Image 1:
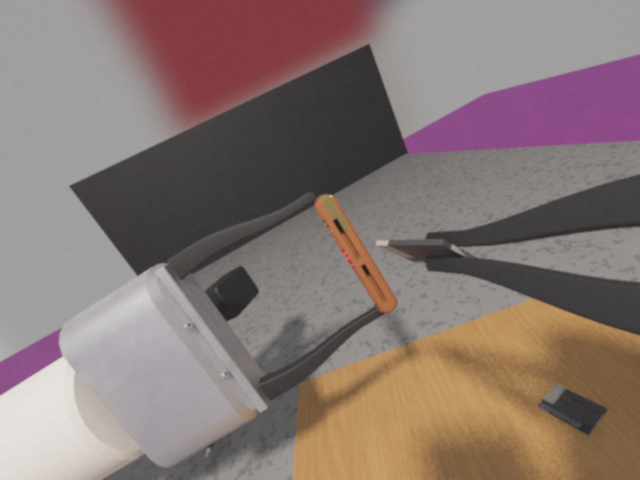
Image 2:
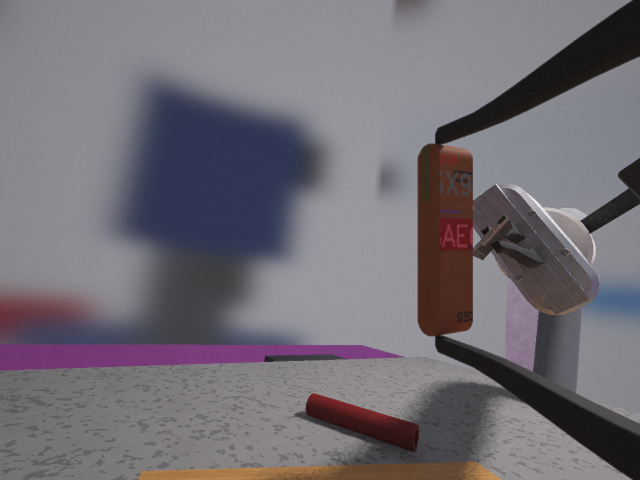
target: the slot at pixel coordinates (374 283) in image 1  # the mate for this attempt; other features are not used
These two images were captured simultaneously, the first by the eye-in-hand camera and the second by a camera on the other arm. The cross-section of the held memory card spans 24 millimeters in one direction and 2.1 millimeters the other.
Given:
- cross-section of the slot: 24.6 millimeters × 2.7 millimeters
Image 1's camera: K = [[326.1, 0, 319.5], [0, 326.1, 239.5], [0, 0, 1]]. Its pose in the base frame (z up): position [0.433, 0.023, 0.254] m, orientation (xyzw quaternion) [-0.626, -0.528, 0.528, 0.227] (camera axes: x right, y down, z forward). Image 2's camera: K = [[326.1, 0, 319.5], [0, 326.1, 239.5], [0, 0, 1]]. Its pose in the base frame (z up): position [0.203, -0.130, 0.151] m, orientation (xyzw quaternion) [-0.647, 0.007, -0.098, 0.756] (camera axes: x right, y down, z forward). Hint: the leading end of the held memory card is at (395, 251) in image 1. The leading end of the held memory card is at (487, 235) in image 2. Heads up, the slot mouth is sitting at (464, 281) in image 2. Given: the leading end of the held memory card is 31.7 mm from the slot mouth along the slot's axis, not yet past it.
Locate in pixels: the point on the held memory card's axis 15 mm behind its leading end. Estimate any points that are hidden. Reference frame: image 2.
(491, 239)
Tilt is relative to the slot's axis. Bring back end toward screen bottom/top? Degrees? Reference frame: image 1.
Toward screen bottom, 9°
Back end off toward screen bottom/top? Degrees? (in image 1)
Toward screen top, 9°
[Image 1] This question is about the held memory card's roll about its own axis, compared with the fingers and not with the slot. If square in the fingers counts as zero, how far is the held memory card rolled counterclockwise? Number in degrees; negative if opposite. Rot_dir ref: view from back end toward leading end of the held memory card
-17
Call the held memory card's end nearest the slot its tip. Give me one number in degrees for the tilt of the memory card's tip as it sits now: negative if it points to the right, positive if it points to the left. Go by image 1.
+29°
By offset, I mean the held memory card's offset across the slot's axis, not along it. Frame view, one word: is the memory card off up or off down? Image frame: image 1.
up
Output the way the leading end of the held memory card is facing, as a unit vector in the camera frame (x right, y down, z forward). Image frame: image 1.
[-0.54, 0.02, 0.84]
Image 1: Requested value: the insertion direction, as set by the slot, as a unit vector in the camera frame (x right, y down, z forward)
[-0.06, -0.16, 0.98]
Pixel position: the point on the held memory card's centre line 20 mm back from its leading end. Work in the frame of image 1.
(434, 252)
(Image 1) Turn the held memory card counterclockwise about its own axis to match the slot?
No
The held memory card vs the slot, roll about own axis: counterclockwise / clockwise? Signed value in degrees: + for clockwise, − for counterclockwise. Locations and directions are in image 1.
-37
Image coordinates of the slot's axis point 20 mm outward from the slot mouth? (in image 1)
(383, 295)
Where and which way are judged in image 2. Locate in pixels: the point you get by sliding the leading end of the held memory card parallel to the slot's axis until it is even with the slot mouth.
(438, 234)
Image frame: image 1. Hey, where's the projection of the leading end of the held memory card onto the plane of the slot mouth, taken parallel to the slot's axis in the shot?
(378, 239)
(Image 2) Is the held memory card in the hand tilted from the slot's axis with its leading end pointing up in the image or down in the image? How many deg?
5 degrees up
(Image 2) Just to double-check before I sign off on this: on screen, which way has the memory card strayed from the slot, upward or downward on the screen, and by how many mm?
Upward, 20.4 mm
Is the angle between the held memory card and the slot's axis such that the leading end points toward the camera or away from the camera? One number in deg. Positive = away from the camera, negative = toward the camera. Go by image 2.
-30
